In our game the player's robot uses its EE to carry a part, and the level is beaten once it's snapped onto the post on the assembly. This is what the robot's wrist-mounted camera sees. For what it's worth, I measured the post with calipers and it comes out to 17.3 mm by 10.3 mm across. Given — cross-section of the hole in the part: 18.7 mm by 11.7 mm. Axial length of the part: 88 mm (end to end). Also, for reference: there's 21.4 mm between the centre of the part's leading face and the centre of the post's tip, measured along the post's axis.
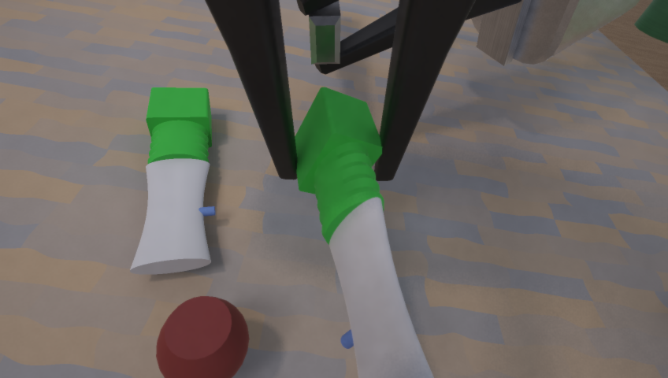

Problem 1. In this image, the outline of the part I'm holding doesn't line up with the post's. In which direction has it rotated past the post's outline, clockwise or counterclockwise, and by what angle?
Clockwise, 28°.
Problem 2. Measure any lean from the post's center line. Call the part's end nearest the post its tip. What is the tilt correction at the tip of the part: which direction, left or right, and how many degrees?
Right, 7°
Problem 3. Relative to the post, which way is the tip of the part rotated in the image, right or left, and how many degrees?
Left, 7 degrees
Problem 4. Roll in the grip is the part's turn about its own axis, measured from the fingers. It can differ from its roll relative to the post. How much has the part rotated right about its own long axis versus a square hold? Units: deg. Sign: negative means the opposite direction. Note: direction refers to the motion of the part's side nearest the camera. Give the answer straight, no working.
27
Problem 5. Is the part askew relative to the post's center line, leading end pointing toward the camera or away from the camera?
Away
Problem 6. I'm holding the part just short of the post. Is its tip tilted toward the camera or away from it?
Away from the camera.
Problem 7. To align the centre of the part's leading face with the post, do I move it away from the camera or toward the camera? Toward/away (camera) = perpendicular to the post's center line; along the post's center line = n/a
Toward
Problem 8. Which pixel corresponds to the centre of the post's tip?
[325, 44]
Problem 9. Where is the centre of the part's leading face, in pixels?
[328, 123]
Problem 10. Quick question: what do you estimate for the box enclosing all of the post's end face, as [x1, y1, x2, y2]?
[315, 25, 334, 62]
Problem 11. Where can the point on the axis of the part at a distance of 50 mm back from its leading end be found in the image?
[359, 251]
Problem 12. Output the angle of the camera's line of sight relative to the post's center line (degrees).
30 deg
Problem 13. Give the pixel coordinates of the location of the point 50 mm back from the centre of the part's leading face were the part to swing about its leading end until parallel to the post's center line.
[337, 260]
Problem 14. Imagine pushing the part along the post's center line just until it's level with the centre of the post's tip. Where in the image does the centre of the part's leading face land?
[326, 83]
